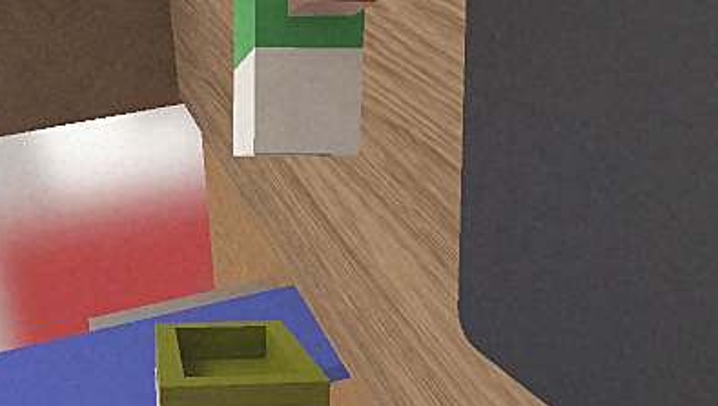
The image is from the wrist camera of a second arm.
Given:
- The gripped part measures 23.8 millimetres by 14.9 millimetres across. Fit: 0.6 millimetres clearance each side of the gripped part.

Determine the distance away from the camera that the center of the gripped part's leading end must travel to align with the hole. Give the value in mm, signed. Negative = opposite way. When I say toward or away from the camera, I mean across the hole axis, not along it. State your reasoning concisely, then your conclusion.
Leading end at (289, 155), hole at (230, 348)
Gap along the axis ≈ 29.6 mm
Pushed straight in, it lands at (284, 336)
Its miss has a component of 12.9 px farther from the camera
Scale that way ≈ 1.8 px/mm
Offset = 12.9 / 1.8 = 7.2 mm
=> -7.2
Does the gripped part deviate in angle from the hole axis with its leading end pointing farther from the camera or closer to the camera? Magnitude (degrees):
1° closer
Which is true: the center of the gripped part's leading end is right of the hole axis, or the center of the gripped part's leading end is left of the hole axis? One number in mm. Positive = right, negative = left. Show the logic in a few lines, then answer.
Leading end at (289, 155), hole at (230, 348)
Gap along the axis ≈ 29.6 mm
Pushed straight in, it lands at (284, 336)
Its miss has a component of 54.2 px right
Scale that way ≈ 6.2 px/mm
Offset = 54.2 / 6.2 = 8.7 mm
=> 8.7
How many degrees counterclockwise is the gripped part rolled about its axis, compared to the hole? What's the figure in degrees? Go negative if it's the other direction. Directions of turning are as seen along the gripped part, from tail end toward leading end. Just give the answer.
-1
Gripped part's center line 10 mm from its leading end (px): (290, 90)
